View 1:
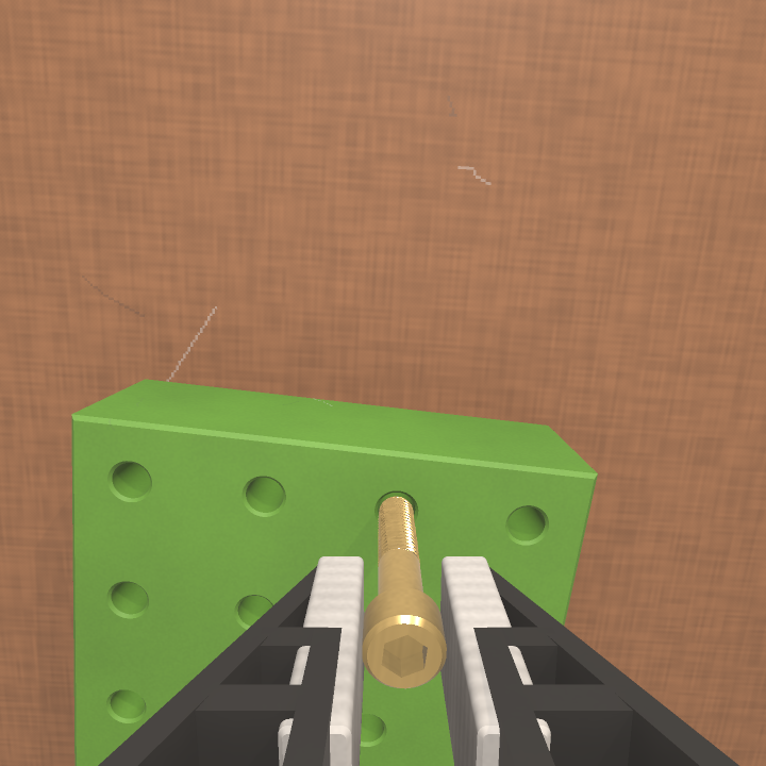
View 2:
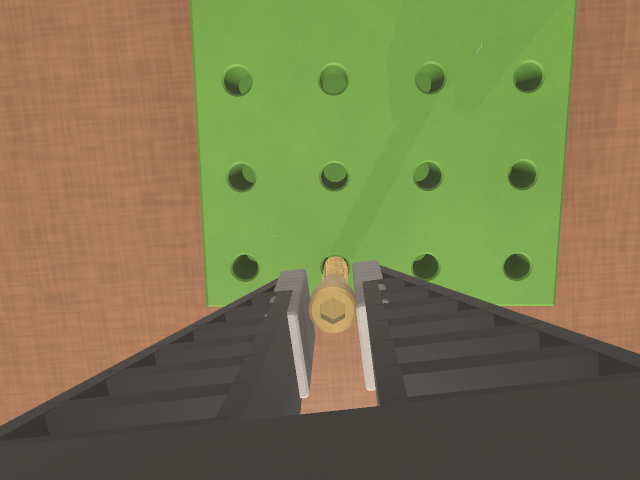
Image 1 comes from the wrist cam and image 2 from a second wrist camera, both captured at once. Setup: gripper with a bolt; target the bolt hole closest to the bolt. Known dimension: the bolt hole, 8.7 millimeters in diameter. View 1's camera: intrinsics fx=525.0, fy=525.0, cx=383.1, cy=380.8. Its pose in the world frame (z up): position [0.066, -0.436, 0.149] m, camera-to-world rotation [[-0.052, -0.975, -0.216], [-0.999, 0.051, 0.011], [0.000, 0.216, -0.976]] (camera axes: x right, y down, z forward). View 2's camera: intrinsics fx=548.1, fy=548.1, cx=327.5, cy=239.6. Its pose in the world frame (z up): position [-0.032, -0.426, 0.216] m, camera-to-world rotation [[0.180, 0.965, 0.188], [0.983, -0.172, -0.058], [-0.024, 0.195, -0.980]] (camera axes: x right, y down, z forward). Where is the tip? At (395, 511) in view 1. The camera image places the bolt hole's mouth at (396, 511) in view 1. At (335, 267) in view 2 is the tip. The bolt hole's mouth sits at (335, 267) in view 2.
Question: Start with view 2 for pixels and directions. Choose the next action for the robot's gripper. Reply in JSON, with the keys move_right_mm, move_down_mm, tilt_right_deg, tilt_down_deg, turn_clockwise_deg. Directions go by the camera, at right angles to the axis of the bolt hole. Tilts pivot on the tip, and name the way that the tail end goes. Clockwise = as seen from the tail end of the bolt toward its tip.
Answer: {"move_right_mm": -0.1, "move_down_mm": 0.0, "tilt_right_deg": 0, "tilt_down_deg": 0, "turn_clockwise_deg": 0}
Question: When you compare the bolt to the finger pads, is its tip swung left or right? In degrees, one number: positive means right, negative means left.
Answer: 0
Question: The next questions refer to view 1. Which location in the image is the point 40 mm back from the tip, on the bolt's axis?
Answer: (403, 630)
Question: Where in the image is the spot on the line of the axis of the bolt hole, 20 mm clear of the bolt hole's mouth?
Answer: (399, 558)
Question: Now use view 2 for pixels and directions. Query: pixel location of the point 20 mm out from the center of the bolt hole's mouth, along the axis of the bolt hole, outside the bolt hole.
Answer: (334, 283)
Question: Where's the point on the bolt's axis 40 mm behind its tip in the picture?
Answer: (333, 304)
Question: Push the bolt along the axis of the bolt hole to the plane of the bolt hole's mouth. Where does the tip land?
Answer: (335, 267)
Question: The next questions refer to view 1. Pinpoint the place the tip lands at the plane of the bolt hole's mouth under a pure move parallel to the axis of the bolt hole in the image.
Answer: (395, 511)
